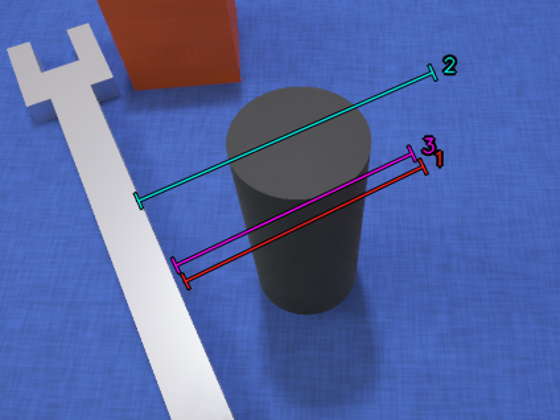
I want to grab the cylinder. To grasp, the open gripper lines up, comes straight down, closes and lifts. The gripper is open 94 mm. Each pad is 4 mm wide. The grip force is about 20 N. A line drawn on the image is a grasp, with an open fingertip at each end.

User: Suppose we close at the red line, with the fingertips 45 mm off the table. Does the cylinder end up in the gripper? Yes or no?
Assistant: Yes
